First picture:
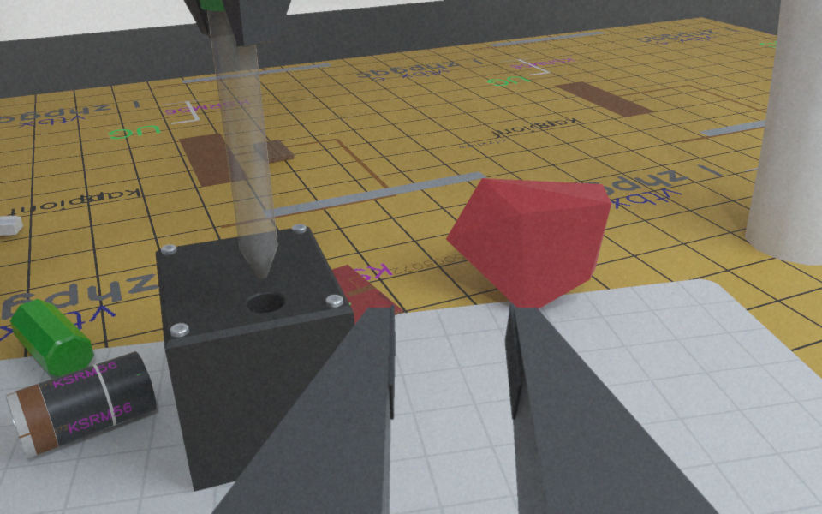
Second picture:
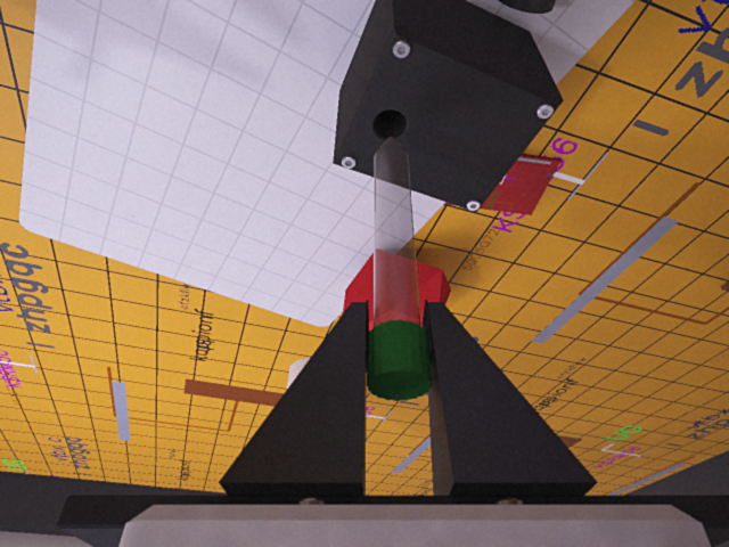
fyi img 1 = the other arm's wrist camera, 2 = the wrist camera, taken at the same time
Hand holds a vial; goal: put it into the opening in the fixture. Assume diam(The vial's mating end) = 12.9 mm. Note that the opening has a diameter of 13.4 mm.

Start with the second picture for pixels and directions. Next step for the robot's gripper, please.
It's lined up and straight, so push it straight in.
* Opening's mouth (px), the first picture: [265, 301]
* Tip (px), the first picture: [262, 276]
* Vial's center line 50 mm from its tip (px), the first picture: [245, 139]
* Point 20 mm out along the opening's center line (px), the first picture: [259, 251]
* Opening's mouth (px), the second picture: [390, 125]
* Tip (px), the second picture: [390, 140]
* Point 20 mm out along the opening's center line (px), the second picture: [391, 155]
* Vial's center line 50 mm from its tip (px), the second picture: [393, 230]
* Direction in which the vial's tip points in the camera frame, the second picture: [0.00, -0.75, 0.66]
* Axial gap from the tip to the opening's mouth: 10.4 mm
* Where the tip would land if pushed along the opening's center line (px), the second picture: [390, 125]
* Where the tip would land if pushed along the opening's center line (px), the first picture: [265, 302]
